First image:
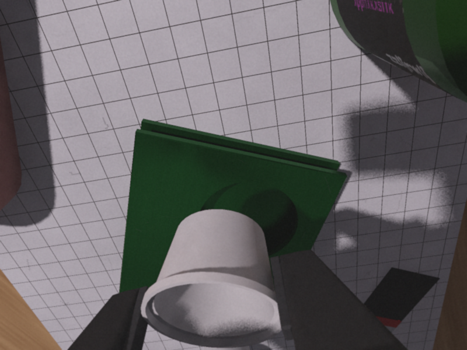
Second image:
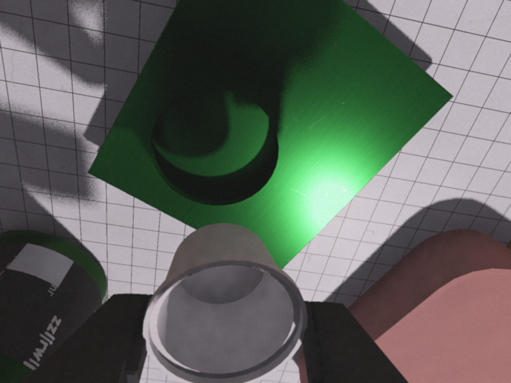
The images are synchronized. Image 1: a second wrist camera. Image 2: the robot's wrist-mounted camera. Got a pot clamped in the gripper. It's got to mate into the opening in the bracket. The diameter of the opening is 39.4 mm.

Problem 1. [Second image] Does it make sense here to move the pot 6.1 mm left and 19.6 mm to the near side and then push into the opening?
No. Tilt the pot's back end 5.8° left and 9.5° to the far side, pivoting on its leading end. Then make that move, and slide it straight in.
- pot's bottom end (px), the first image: (220, 239)
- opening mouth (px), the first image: (248, 224)
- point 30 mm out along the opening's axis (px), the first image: (253, 285)
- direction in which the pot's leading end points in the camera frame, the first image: [0.06, -0.65, 0.75]
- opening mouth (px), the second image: (214, 152)
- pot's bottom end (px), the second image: (221, 265)
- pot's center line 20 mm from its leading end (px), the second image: (226, 318)
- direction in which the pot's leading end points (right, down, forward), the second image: [-0.13, -0.37, 0.92]
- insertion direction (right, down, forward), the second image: [-0.01, -0.51, 0.86]
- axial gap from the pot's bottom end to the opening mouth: 28.2 mm
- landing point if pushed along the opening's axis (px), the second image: (226, 207)
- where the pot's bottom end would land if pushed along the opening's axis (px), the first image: (221, 186)

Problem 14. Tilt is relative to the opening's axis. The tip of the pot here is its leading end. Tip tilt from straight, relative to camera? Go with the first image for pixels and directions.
10.4° toward the camera.

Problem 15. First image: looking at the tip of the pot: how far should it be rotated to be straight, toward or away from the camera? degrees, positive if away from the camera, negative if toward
+10.4°
